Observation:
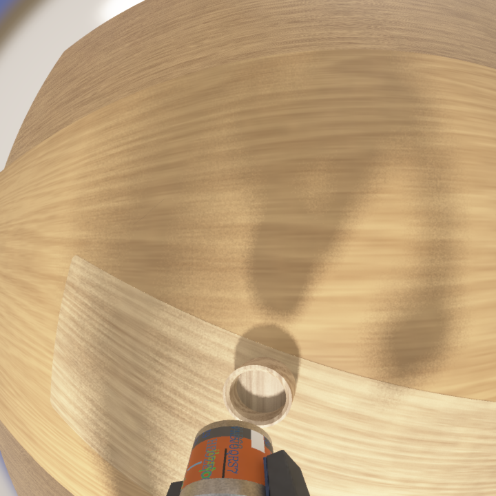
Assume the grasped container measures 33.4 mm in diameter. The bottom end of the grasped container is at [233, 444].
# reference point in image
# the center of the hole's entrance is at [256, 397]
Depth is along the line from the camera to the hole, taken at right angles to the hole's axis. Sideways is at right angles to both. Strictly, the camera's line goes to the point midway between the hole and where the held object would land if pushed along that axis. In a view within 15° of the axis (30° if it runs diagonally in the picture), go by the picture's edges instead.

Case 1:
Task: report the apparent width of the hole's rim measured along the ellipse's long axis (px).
58
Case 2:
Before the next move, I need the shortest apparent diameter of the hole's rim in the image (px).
50
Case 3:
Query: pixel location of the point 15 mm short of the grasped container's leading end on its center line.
[231, 468]
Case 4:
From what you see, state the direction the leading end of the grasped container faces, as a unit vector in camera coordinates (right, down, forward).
[0.00, 0.00, 1.00]
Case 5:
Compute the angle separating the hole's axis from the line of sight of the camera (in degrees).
27
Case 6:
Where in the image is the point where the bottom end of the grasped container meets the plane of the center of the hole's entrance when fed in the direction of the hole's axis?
[259, 405]
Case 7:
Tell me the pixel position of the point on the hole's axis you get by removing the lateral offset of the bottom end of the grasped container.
[228, 434]
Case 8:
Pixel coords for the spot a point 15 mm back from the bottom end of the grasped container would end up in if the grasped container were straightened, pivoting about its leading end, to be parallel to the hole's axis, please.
[220, 462]
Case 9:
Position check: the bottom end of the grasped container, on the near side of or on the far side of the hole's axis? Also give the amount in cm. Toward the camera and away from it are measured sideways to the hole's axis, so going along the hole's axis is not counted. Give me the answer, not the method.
0.4 cm to the far side
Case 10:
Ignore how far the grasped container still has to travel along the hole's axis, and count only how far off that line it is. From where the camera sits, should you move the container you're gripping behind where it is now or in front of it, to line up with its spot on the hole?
In front
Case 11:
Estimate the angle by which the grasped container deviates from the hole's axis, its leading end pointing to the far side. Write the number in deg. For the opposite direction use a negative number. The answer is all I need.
-2
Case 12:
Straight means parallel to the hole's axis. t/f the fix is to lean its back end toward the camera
true
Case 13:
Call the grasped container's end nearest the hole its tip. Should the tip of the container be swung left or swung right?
It should be swung right.
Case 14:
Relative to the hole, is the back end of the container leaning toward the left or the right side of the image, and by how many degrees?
Toward the right side, 20 degrees
